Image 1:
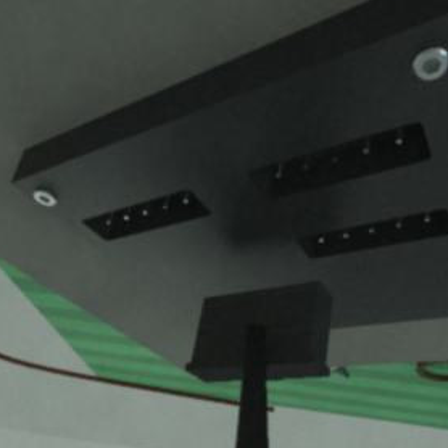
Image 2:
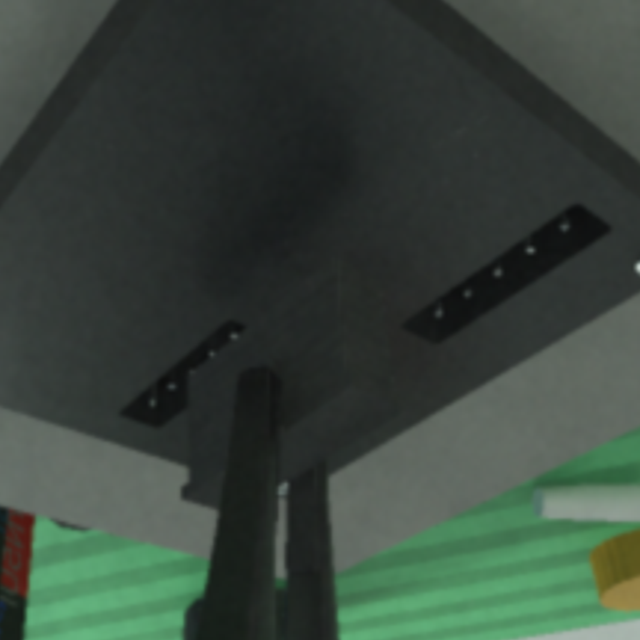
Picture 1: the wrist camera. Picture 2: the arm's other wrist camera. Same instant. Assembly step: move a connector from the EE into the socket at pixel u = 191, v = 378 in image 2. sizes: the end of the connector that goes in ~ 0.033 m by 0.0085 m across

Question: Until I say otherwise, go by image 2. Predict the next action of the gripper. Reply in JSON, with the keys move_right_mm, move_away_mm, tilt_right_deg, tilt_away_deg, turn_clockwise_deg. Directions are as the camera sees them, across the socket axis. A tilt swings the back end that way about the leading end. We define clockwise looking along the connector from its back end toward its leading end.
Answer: {"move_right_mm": -13.4, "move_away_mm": 24.6, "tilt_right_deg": 0, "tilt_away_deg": 0, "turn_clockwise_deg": 0}

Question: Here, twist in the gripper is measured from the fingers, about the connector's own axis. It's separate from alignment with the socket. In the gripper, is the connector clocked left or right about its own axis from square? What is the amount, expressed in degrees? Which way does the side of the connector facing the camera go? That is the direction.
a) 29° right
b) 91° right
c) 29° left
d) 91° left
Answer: c

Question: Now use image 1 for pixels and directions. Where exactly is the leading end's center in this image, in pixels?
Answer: [265, 297]

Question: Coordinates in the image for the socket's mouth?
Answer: [370, 236]

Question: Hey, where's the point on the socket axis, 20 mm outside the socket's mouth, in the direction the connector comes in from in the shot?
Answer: [365, 316]

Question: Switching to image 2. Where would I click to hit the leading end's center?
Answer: [277, 331]

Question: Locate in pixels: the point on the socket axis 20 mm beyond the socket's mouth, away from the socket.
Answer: [191, 484]

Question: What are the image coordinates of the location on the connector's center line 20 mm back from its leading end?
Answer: [285, 455]

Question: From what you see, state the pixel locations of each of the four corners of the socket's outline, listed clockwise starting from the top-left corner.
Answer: [116, 414], [229, 318], [275, 338], [159, 429]

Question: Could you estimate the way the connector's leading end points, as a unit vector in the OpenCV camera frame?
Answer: [-0.05, -0.86, 0.51]

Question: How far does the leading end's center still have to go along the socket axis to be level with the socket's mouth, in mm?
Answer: 9 mm

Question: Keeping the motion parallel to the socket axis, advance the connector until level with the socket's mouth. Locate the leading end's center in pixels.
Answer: [274, 281]

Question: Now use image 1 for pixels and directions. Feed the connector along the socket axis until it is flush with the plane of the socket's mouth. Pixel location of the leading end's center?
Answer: [270, 266]
